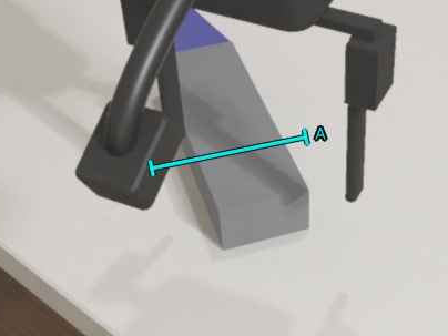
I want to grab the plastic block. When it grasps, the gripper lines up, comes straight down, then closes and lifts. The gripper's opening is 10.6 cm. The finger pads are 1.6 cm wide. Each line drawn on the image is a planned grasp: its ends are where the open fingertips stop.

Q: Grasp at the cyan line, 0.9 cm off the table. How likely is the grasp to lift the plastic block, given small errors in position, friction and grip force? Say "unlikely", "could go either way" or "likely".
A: likely
